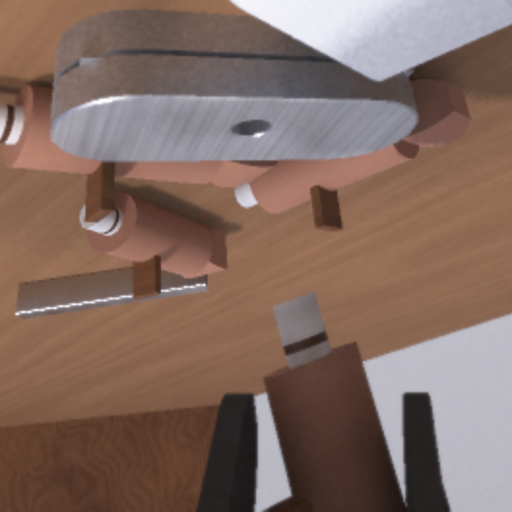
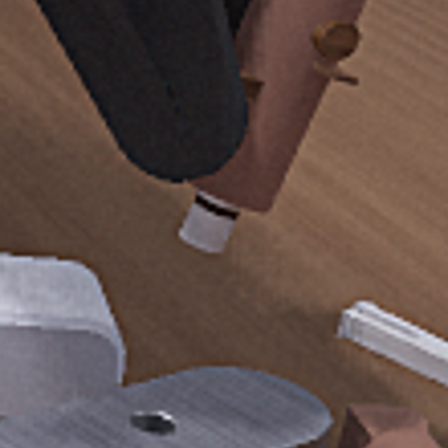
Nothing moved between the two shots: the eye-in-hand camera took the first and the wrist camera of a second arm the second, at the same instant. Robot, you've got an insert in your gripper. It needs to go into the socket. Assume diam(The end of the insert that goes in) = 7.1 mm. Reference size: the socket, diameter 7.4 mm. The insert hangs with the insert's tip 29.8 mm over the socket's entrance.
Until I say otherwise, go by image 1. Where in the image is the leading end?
(293, 298)
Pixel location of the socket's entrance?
(251, 129)
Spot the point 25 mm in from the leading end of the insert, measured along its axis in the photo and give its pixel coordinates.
(342, 478)
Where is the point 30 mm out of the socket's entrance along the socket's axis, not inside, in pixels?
(267, 304)
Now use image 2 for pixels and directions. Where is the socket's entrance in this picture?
(154, 422)
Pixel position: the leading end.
(200, 243)
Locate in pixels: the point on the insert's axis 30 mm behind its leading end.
(281, 61)
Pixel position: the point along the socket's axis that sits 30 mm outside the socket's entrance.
(188, 248)
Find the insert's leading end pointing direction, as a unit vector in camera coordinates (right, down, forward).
[-0.38, 0.85, 0.37]
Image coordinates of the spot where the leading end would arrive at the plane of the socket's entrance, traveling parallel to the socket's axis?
(166, 414)
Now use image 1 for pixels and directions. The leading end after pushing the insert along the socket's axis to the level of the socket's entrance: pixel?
(274, 126)
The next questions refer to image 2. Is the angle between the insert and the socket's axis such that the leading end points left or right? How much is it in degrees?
left, 12.6 degrees
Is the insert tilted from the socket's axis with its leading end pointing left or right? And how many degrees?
left, 12.6 degrees
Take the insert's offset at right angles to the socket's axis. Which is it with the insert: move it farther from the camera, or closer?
Move it closer to the camera, 4.0 mm.
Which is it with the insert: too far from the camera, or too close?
Too far from the camera, 4.0 mm.
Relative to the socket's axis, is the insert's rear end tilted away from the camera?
yes
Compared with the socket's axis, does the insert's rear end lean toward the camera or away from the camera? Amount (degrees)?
away, 6.0 degrees
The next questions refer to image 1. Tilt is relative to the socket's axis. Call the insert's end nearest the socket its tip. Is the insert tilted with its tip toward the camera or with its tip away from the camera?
It's tilted 9.8° with its tip toward the camera.
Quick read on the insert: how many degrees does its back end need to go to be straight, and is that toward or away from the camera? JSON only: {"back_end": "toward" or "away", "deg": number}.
{"back_end": "toward", "deg": 9.8}
